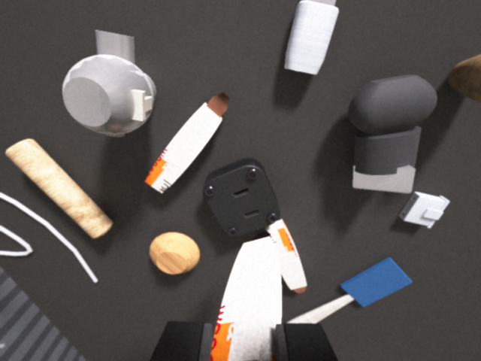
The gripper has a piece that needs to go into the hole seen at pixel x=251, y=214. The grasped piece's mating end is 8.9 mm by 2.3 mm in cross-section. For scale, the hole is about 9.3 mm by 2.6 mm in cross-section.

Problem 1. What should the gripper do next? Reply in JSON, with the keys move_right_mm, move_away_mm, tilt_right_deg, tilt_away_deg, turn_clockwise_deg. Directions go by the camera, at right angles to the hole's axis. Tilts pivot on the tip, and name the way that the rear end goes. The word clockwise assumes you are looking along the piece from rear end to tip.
{"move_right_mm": -4.9, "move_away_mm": 10.0, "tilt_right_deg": 10, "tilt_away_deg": 2, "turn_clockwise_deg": 3}
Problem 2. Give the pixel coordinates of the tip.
x=263, y=232
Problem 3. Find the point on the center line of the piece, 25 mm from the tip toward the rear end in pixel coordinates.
x=256, y=276
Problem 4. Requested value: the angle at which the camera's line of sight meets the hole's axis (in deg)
33.8
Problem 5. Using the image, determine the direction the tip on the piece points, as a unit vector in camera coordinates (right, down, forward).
[0.19, -0.44, 0.88]
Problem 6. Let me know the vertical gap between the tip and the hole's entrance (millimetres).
30.1
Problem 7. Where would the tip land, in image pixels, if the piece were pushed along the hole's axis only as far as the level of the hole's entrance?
x=258, y=198
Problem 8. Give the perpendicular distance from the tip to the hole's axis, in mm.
11.1
